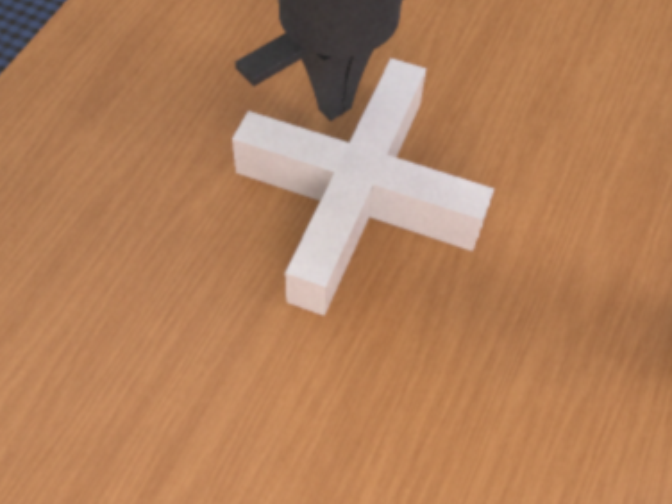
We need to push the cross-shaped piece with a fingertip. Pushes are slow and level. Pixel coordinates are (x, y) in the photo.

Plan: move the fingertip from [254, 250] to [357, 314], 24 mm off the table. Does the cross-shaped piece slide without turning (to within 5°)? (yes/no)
no
